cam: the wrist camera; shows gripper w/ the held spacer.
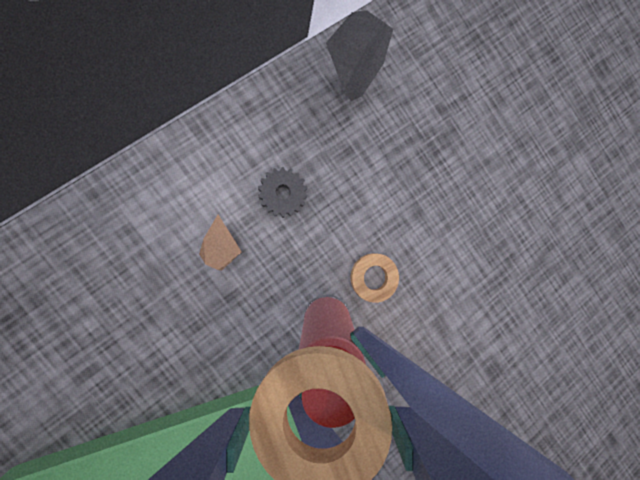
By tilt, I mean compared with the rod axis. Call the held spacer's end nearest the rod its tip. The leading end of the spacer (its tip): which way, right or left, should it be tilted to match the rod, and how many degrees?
Left, 5.0°
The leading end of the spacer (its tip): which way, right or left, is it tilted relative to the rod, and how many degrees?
Right, 5.0°
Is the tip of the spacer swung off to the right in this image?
Yes.
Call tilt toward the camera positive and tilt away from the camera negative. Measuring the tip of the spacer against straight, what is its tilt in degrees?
-3.2°
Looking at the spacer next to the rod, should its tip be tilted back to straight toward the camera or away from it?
Its tip should be tilted back toward the camera.
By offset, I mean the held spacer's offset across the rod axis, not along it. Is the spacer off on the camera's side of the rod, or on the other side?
the other side
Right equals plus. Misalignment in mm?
-4.0 mm
